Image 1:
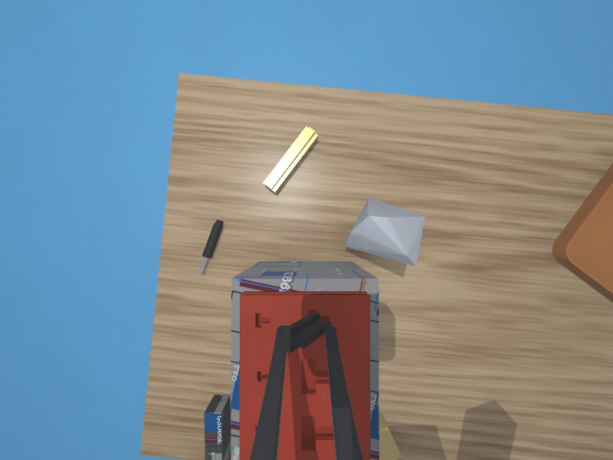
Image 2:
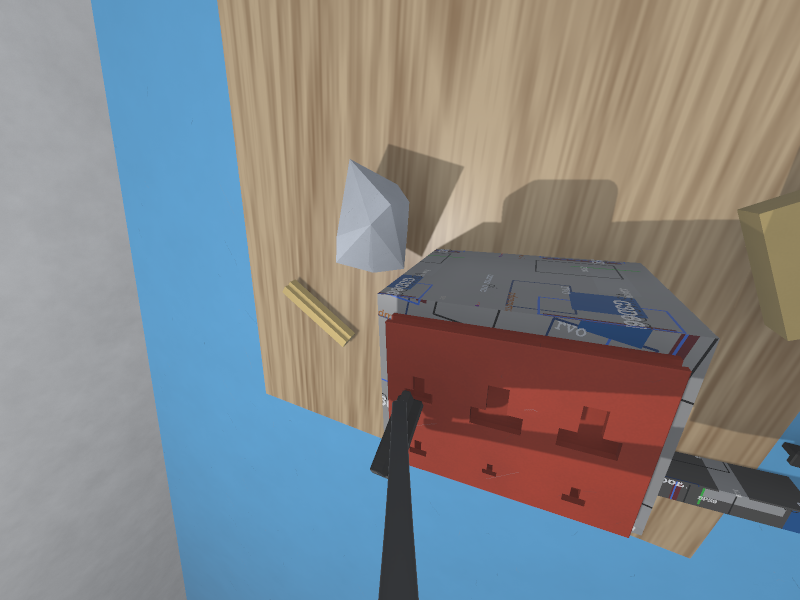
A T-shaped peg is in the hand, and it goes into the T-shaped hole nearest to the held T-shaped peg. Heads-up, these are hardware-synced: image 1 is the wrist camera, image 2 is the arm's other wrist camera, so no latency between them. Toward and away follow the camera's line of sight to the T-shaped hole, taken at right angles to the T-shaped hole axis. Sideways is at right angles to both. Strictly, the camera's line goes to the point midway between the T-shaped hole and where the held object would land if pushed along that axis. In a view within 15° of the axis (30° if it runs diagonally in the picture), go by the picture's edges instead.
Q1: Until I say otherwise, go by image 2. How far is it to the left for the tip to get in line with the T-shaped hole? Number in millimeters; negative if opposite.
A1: -2

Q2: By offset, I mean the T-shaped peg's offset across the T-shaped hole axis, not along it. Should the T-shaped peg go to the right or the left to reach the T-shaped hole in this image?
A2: The right

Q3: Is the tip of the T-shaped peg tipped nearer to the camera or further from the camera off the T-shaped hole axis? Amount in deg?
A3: nearer, 28°

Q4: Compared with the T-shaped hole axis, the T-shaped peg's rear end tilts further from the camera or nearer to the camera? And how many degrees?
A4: further, 28°
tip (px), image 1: (323, 323)
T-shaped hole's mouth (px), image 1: (318, 320)
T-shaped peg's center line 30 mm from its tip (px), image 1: (293, 342)
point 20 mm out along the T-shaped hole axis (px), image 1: (320, 334)
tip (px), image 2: (409, 395)
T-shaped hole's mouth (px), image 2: (417, 390)
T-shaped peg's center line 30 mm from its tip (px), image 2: (381, 473)
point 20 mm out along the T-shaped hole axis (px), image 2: (400, 421)
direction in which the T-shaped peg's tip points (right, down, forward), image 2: [0.36, -0.76, 0.55]
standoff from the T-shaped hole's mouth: 7 mm
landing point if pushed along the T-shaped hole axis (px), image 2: (415, 385)
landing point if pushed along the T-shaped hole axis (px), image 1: (322, 318)

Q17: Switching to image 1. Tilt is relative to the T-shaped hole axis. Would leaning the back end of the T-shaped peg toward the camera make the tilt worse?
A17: Yes
